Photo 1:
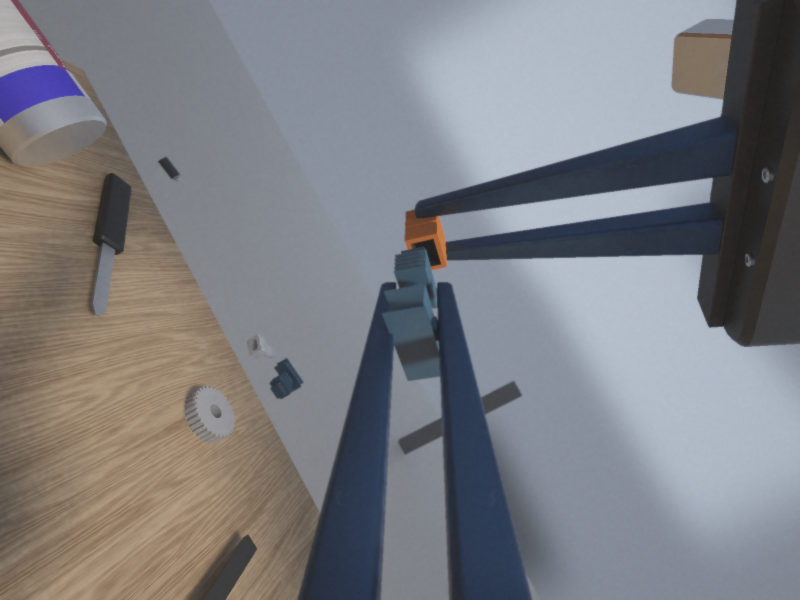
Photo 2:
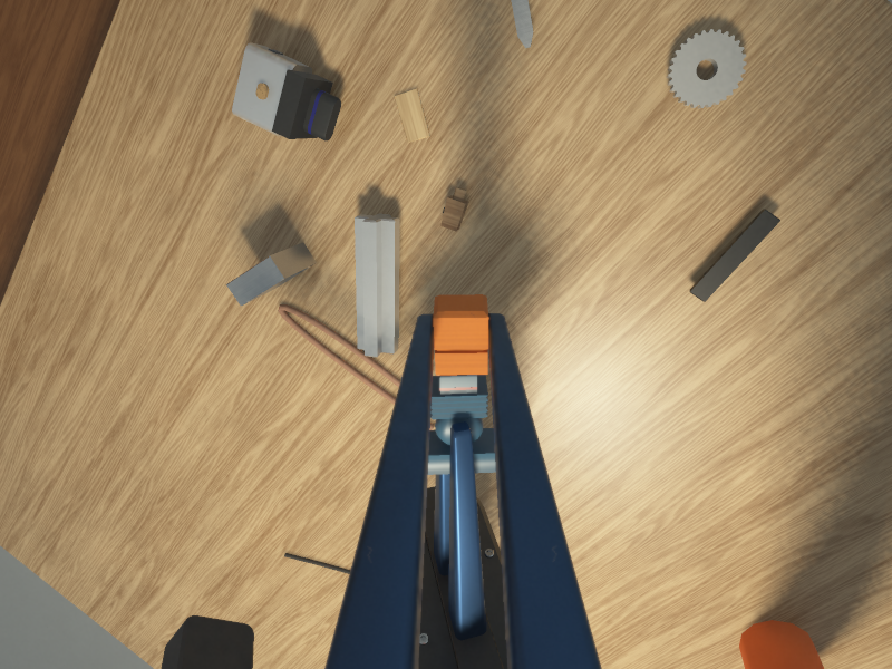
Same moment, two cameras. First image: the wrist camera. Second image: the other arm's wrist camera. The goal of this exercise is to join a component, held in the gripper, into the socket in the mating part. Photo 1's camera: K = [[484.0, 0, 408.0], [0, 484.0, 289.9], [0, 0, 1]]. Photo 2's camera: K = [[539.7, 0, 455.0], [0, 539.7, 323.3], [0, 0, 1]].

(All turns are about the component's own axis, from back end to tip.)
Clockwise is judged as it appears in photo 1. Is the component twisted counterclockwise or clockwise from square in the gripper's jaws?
counterclockwise
